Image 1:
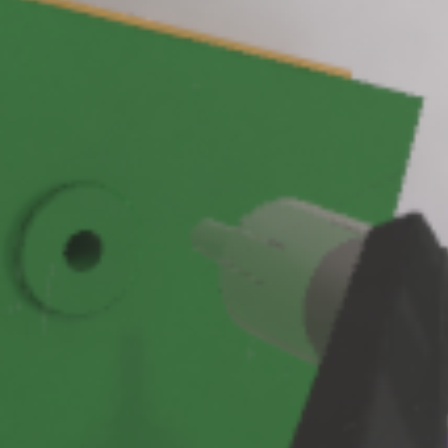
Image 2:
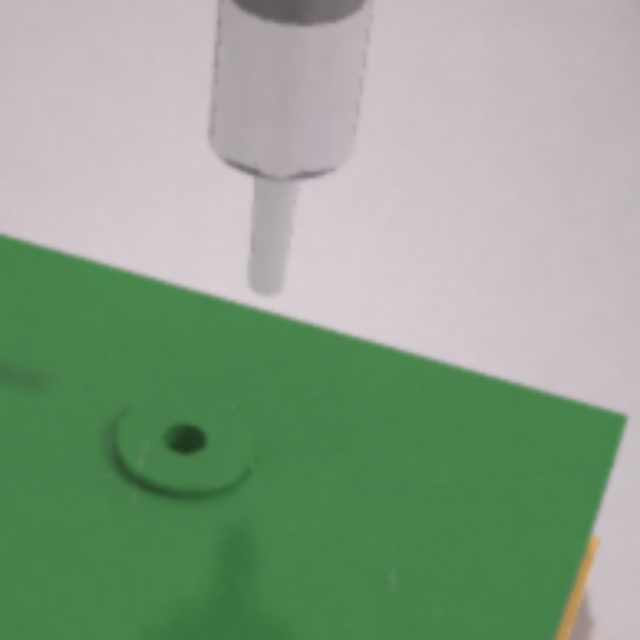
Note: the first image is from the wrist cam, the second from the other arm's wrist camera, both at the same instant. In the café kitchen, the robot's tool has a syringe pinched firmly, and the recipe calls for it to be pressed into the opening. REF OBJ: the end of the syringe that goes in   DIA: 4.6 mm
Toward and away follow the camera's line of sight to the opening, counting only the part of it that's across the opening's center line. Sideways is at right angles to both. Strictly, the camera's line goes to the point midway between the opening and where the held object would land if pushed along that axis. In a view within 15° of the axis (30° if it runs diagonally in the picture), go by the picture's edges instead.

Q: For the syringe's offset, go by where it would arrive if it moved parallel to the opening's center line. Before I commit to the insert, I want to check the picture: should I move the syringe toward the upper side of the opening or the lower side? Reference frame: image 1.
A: Move it toward the lower side in the picture.

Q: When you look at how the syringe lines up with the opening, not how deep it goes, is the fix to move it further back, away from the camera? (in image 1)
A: No

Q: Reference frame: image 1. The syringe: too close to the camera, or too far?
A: Too far

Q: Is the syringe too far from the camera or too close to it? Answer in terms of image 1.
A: Too far from the camera, by 3.4 mm.
